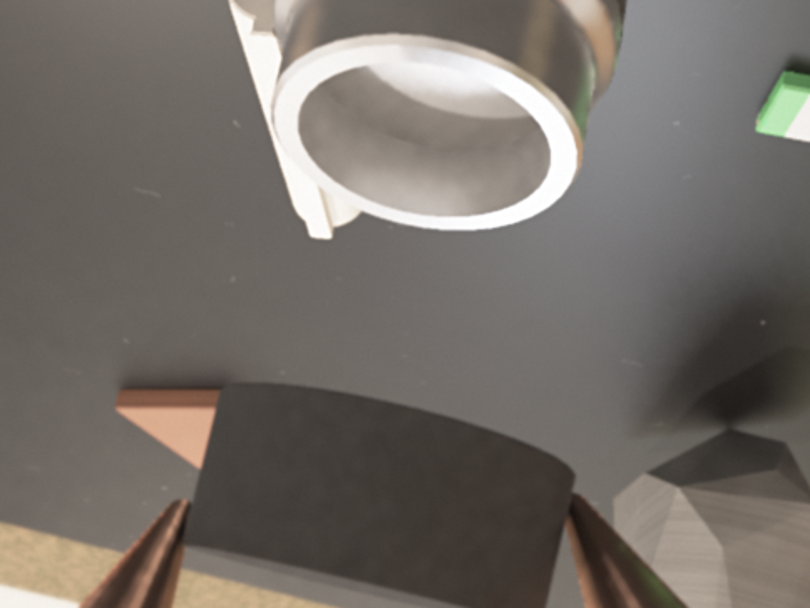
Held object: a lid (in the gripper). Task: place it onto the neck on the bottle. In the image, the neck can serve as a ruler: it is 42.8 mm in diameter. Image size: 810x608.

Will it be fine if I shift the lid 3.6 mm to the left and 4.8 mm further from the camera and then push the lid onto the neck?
Not yet. That move goes the wrong way. Swing the lid's tail end 3° to the right and 11° nearer to the camera, pivoting on its leading end. Move the lid 3.6 mm to the left and 4.8 mm nearer to the camera. Then slide it straight on.

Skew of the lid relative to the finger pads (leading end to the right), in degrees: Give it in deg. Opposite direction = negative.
14

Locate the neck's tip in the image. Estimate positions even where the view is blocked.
(423,147)

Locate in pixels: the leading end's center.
(397,436)

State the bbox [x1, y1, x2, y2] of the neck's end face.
[275, 45, 574, 228]

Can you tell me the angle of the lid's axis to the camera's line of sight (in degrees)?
81°

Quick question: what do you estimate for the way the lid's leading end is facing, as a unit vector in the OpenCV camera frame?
[0.23, -0.97, 0.06]

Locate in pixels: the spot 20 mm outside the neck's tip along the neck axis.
(398,279)

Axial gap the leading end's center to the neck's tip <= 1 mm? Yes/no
no

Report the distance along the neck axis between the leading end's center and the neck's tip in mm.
39.8 mm
